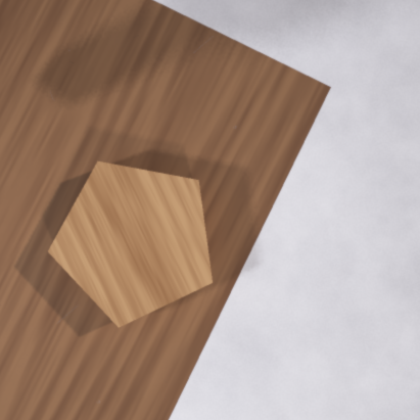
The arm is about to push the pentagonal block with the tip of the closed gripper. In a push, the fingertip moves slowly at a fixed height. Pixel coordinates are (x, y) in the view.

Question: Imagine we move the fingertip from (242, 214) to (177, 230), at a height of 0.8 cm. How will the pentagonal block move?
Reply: It slides along with almost no turn.
